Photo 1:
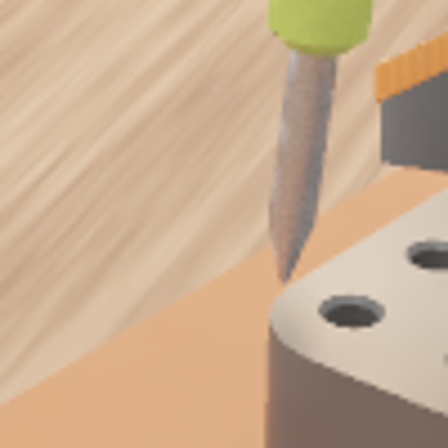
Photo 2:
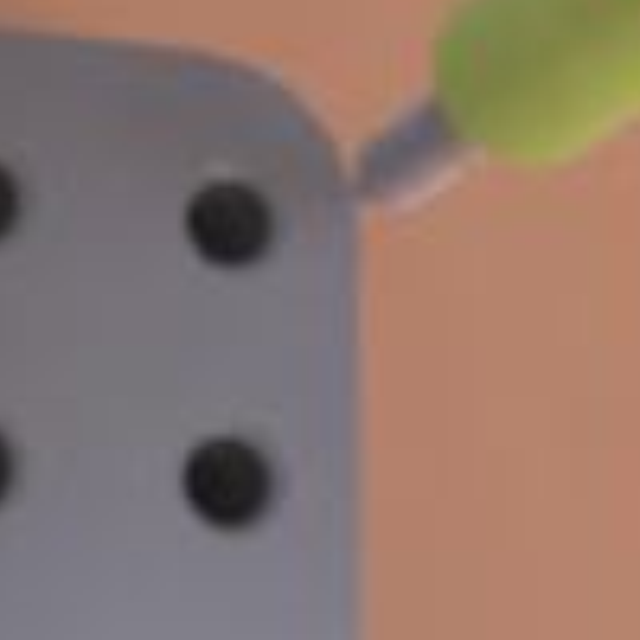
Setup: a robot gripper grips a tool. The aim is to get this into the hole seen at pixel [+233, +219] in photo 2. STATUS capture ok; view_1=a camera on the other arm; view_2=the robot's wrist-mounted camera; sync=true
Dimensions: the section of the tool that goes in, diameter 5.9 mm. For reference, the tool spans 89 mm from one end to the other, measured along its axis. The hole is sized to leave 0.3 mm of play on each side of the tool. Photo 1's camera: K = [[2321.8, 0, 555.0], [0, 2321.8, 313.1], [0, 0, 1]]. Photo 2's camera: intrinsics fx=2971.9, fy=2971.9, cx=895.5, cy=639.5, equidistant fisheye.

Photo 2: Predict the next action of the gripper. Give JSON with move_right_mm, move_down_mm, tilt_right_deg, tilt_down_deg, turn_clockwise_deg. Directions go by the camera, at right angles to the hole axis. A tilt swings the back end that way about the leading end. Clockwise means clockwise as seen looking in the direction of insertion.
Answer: {"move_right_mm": -8.7, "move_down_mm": 2.6, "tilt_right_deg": 3, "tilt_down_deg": -3, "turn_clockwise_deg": 0}
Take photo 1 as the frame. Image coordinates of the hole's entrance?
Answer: (352, 311)
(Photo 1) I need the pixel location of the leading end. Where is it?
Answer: (283, 283)
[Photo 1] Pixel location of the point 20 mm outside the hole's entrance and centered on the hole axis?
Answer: (360, 164)
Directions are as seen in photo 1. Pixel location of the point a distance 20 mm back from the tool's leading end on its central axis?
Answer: (303, 136)
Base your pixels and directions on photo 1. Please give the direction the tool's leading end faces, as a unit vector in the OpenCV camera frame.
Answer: [-0.17, 0.86, 0.48]
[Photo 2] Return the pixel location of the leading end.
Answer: (358, 194)
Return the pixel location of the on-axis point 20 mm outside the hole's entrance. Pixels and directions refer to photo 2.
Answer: (331, 136)
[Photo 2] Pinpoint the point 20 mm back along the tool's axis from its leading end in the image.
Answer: (449, 126)
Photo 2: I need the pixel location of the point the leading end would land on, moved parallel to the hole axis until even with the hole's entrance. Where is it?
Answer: (350, 201)
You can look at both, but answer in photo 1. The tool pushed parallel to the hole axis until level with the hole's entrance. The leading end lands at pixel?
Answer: (282, 294)
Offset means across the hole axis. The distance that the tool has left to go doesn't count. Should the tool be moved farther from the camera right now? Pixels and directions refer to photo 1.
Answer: No
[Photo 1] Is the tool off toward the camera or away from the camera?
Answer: away from the camera
